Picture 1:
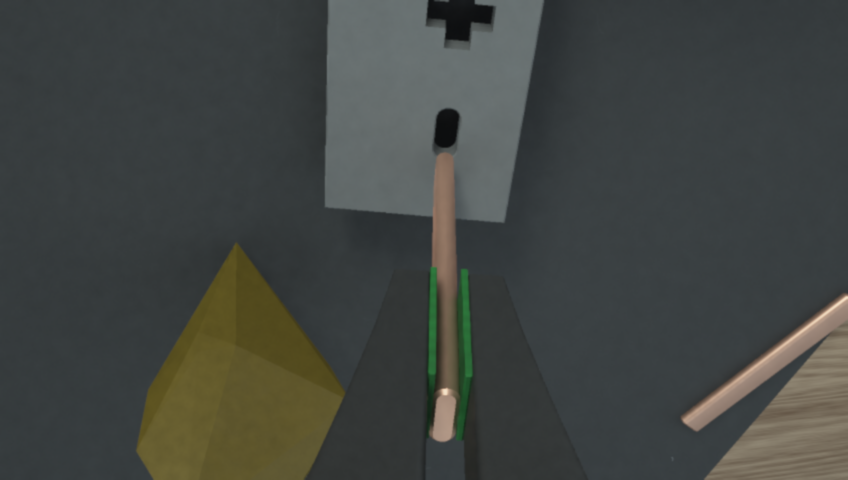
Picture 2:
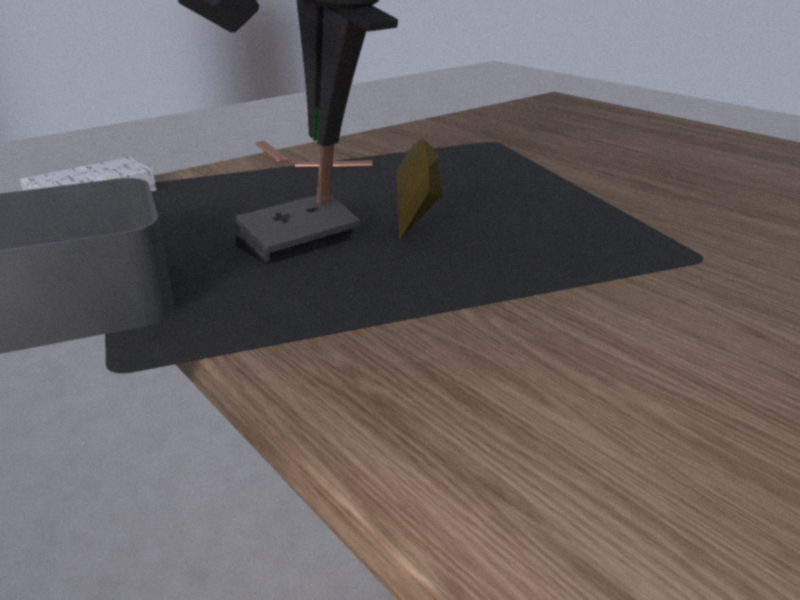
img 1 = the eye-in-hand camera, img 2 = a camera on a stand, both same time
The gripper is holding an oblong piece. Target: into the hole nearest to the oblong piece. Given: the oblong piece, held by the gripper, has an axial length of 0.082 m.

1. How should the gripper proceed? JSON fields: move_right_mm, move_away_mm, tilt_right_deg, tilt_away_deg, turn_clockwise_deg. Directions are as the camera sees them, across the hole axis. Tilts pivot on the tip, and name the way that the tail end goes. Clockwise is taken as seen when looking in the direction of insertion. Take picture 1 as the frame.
{"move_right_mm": 0.9, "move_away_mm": -8.6, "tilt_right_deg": 0, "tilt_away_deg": 0, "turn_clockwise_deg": 1}
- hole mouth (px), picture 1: (446,134)
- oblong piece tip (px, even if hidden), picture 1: (443,173)
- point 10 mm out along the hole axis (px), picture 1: (446,152)
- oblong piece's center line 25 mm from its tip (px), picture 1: (443,226)
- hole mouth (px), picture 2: (314,209)
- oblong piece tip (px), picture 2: (323,202)
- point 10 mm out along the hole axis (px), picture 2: (314,198)
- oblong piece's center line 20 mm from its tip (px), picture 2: (325,180)
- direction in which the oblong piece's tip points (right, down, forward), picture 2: [-0.12, 0.78, 0.61]
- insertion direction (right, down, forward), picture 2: [-0.12, 0.78, 0.61]
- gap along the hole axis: 4.3 mm
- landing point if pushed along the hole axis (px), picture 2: (323,206)
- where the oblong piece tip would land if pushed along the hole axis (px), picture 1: (443,164)

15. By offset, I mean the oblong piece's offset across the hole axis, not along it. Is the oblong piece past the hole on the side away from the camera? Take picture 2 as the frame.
Yes
